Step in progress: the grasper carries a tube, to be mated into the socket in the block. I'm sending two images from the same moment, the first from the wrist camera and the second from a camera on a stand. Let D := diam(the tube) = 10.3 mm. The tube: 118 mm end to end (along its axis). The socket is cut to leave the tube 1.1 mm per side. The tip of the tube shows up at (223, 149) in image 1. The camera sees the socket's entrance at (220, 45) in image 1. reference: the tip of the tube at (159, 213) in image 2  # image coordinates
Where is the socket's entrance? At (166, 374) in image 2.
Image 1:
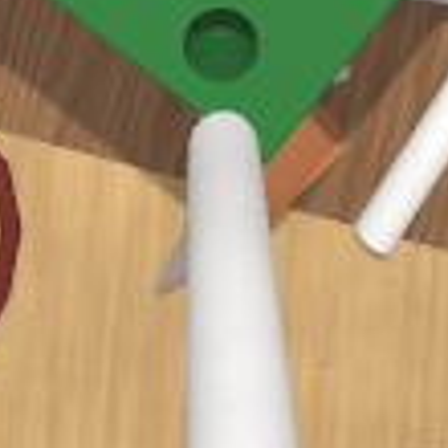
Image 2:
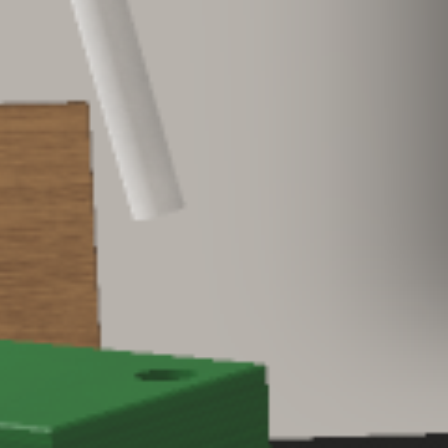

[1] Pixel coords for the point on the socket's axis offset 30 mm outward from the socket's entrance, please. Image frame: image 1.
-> (217, 143)
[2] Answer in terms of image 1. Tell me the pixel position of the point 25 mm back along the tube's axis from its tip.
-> (227, 207)
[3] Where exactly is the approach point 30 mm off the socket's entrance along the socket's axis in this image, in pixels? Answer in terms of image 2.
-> (159, 222)
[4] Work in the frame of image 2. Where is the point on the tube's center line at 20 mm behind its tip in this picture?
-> (130, 112)
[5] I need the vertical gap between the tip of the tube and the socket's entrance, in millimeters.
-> 31.5 mm
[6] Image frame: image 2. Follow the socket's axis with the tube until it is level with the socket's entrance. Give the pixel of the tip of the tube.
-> (166, 373)
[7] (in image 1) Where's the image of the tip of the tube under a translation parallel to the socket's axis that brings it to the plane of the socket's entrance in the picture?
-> (226, 45)
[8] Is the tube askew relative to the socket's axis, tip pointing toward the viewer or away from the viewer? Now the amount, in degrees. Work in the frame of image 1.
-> Away, 13°
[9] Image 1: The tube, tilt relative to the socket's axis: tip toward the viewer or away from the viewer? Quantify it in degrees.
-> Away, 13°
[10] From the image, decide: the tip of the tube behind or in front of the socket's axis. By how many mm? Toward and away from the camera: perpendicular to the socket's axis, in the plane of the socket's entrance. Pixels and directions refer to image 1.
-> 0.0 mm
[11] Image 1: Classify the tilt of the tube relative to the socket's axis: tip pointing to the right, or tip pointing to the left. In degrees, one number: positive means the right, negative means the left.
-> -2
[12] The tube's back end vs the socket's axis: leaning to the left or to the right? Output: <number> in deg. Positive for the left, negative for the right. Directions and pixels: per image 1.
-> -2
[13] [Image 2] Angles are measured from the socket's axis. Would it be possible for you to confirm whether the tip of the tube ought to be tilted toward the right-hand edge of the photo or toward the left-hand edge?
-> It ought to be tilted toward the left-hand edge.
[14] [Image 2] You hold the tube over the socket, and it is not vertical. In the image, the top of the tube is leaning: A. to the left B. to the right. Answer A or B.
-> A
